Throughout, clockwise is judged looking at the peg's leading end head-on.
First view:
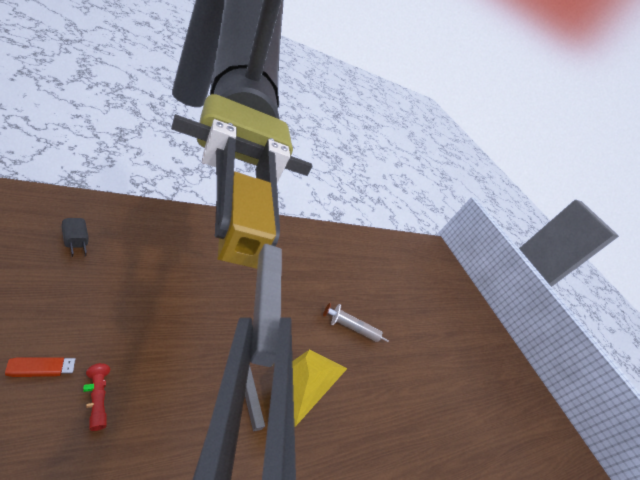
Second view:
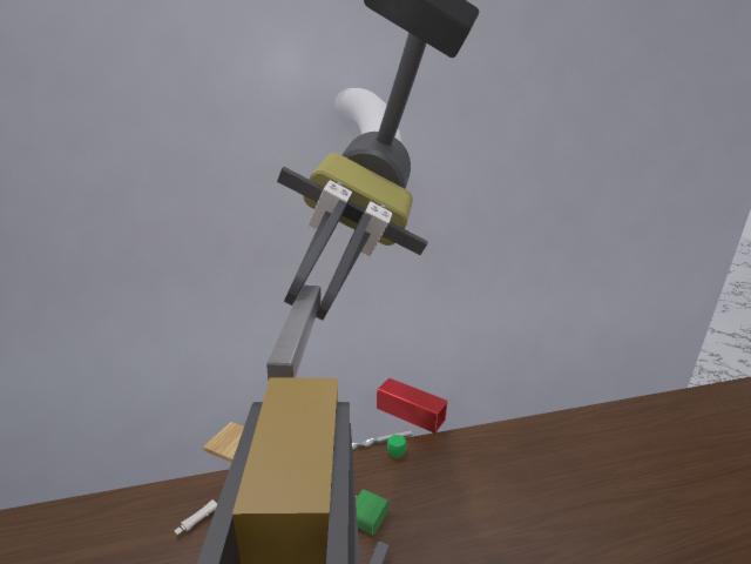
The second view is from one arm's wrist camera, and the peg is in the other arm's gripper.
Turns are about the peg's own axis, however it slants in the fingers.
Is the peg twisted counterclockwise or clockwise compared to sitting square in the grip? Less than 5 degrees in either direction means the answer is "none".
counterclockwise
